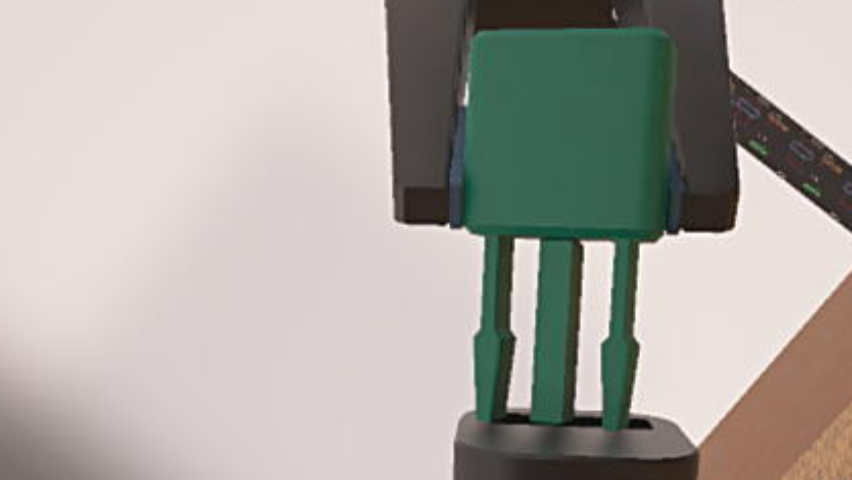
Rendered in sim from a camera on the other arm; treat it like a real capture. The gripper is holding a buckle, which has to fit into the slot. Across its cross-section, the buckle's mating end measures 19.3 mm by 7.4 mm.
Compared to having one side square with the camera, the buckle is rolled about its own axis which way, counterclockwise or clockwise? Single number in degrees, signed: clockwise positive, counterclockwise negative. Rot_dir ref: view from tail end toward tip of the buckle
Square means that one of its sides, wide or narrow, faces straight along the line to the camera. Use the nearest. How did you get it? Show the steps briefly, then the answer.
Across its tip, its midline runs from (483, 417) to (623, 428)
Square to the camera, that would run from (480, 419) to (624, 427)
So it's rolled about 13° clockwise
=> +13
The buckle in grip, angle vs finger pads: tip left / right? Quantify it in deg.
1° left
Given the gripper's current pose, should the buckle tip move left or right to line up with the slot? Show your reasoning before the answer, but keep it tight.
Tip at (552, 423), slot at (570, 420)
Gap along the axis ≈ 0.5 mm
Pushed straight in, it lands at (552, 427)
Its miss has a component of 17.6 px left
Scale that way ≈ 8.13 px/mm
Offset = 17.6 / 8.13 = 2.2 mm
=> Right
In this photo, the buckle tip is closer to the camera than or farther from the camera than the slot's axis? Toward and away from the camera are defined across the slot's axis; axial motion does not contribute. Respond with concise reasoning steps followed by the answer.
Tip at (552, 423), slot at (570, 420)
Gap along the axis ≈ 0.5 mm
Pushed straight in, it lands at (552, 427)
Its miss has a component of 7.3 px closer to the camera
Scale that way ≈ 1.46 px/mm
Offset = 7.3 / 1.46 = 5.0 mm
=> Closer
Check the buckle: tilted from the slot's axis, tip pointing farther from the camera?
No
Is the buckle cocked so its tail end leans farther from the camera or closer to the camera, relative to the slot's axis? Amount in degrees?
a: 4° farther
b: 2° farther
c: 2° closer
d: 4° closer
a
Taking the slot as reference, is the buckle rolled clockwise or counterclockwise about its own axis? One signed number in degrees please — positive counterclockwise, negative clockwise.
-16
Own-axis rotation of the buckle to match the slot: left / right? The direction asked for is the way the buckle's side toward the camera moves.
Right
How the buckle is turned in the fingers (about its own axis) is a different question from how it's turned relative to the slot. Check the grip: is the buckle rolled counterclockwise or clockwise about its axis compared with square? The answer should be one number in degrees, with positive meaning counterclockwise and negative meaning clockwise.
-16
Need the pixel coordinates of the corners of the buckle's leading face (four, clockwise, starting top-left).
(474, 420), (491, 415), (628, 425), (618, 431)
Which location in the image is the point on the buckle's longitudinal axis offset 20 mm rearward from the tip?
(561, 255)
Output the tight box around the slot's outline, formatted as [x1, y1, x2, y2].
[488, 411, 655, 430]
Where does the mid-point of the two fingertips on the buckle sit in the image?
(566, 210)
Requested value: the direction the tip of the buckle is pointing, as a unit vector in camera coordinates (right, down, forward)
[-0.05, 0.99, 0.14]
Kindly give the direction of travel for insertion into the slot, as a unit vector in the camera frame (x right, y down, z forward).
[-0.04, 0.98, 0.21]
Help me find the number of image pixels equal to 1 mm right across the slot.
8.0
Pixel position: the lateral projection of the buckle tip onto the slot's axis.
(570, 416)
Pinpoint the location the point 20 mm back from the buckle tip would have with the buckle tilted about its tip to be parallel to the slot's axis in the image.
(561, 255)
